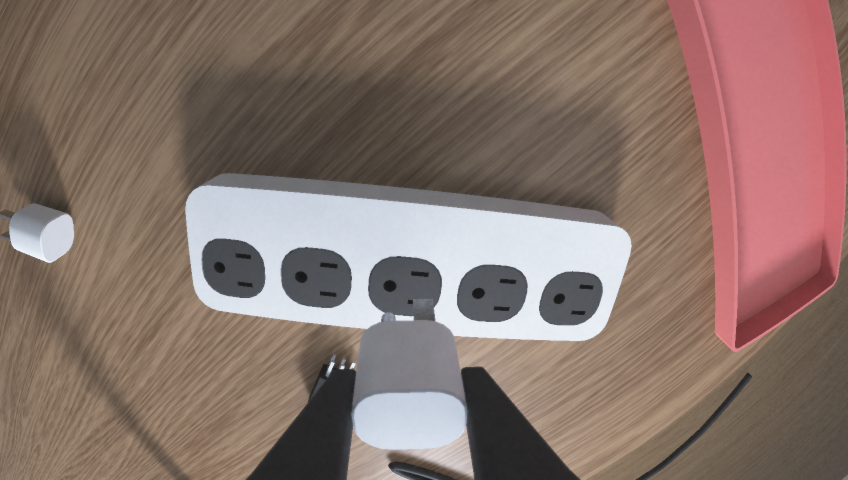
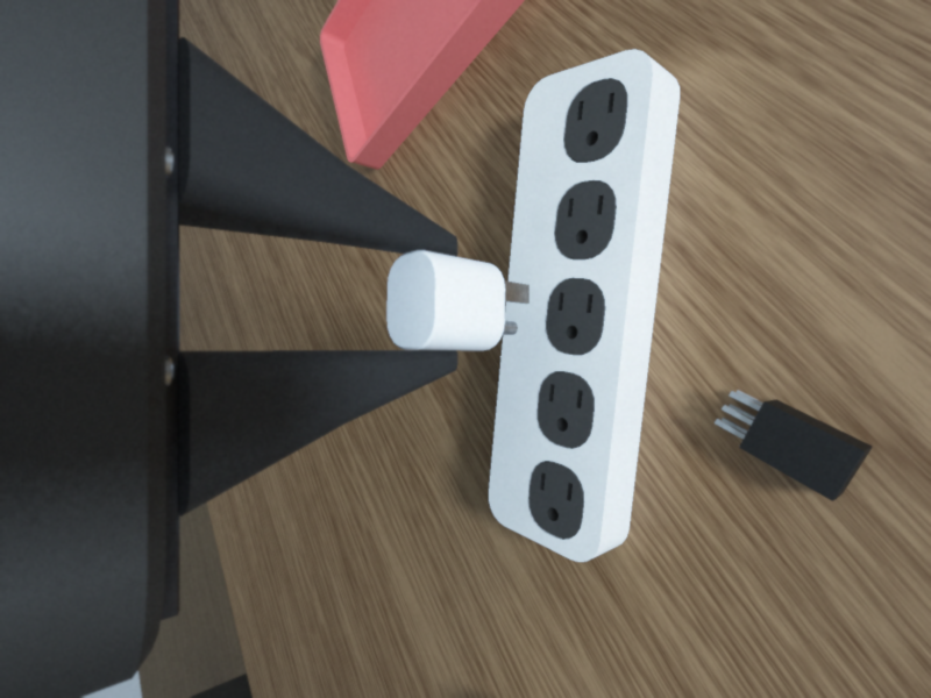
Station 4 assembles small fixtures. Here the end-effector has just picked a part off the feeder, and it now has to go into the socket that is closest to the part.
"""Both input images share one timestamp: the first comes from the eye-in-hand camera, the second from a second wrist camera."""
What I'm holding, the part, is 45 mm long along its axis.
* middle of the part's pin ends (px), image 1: (406, 317)
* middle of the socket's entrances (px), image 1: (404, 287)
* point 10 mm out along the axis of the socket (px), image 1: (404, 300)
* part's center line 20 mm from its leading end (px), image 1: (407, 357)
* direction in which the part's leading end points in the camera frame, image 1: [-0.04, -0.41, 0.91]
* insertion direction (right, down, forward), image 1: [-0.03, -0.37, 0.93]
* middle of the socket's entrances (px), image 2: (573, 316)
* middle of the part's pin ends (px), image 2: (513, 310)
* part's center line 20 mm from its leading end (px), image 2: (472, 306)
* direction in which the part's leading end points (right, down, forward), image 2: [0.70, 0.01, 0.71]
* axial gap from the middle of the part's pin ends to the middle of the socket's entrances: 29 mm
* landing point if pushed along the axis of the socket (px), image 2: (563, 315)
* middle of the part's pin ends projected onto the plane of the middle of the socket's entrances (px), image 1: (406, 276)
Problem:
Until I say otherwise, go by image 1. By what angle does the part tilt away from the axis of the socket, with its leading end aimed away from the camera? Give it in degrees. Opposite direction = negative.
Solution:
-2
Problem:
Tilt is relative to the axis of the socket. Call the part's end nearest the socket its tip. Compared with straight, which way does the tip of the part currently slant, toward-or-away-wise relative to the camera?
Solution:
Toward the camera
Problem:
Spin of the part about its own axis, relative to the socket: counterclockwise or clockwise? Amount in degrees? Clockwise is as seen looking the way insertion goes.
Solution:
7 degrees counterclockwise
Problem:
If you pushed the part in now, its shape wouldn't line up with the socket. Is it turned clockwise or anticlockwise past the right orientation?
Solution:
It's turned anticlockwise past it.
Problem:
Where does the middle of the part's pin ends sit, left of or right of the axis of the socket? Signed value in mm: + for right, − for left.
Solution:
+1
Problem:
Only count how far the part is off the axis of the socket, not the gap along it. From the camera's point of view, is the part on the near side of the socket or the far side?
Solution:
The near side.
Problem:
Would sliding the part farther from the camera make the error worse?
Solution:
No
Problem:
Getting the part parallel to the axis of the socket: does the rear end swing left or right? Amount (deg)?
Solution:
1 degree left
